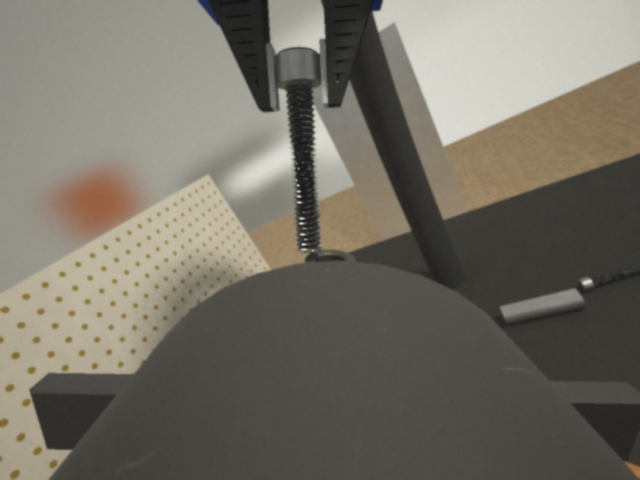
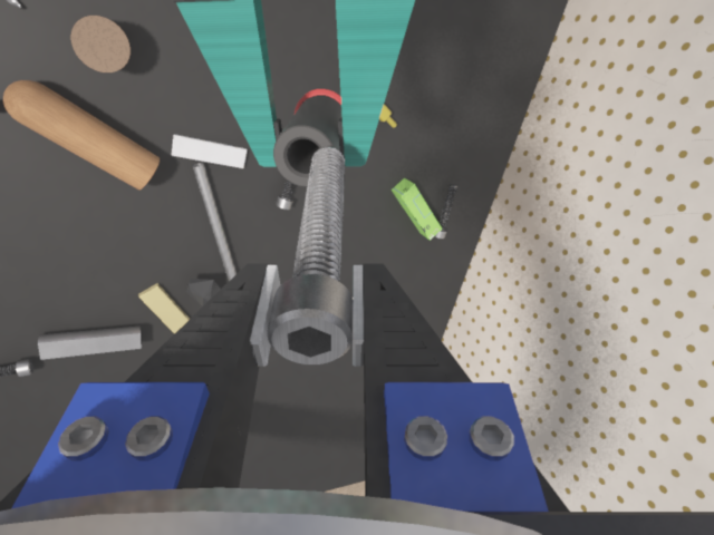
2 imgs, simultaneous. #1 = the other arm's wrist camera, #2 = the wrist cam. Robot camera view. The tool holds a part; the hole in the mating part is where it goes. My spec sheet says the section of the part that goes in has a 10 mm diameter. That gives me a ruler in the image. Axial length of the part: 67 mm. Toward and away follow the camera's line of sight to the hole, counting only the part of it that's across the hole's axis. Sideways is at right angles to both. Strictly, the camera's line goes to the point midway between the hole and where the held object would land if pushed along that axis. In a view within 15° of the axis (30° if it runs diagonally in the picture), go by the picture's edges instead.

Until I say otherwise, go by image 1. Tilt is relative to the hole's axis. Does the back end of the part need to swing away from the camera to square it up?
No

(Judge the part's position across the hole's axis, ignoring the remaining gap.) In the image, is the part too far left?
Yes

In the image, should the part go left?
No

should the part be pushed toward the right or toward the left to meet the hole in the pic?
toward the right

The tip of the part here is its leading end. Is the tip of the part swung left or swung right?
It's swung right.

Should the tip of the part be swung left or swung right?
It should be swung left.

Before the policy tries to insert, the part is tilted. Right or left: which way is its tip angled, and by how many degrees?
Right, 3 degrees
